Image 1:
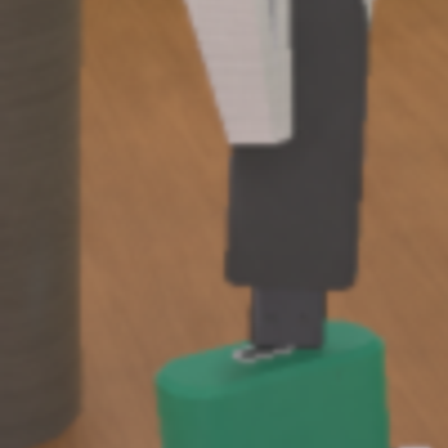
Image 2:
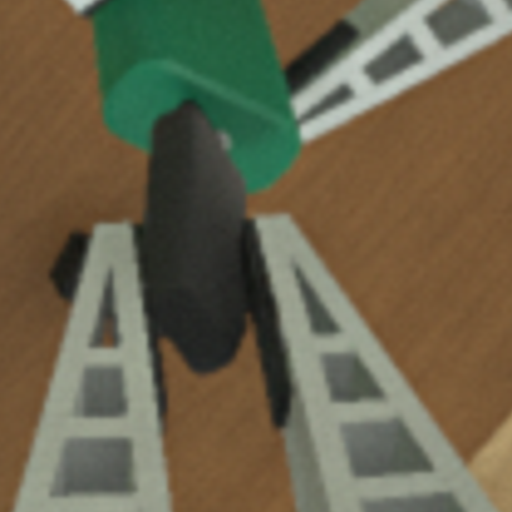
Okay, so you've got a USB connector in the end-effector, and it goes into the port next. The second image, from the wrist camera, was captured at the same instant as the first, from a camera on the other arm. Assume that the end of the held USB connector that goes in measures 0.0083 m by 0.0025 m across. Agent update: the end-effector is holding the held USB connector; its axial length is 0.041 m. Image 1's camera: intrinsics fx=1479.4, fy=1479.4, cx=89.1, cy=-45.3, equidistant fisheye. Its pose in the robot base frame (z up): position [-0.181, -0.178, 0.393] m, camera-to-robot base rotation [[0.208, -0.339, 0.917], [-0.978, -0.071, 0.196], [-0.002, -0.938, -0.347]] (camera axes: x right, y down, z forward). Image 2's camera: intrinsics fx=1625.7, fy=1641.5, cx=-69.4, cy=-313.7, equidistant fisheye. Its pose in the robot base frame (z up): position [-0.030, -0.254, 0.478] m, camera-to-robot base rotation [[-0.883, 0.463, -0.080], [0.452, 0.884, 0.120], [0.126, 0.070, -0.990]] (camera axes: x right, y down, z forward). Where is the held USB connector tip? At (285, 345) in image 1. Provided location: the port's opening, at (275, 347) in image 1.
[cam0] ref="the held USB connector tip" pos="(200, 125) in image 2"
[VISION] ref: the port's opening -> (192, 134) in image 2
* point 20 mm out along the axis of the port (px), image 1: (259, 171)
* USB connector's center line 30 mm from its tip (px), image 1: (300, 70)
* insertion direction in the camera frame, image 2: [0.03, -0.33, 0.94]
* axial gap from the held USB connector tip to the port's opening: 1 mm
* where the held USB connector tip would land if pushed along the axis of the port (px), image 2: (199, 121)
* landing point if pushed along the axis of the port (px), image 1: (286, 351)

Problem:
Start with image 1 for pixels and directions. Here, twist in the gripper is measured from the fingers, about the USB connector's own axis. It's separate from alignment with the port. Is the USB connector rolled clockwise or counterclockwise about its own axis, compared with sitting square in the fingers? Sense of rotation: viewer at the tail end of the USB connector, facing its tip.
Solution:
counterclockwise

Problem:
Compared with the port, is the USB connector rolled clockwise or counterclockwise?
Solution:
clockwise

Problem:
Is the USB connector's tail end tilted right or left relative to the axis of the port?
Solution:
right

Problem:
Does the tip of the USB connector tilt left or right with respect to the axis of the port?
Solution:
left

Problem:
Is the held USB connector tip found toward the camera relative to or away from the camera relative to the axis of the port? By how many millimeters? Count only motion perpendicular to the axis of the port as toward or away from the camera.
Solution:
toward, 2 mm

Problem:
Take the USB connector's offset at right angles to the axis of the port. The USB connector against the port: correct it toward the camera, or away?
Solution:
away

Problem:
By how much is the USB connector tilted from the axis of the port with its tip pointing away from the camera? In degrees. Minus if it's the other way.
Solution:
-4

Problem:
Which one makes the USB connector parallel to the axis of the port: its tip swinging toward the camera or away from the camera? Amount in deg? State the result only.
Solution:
away, 4 degrees

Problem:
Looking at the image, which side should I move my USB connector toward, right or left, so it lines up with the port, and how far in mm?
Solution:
Left, 1 mm

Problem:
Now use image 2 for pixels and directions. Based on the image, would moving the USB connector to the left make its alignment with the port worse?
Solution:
No

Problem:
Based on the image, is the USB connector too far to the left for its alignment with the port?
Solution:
No
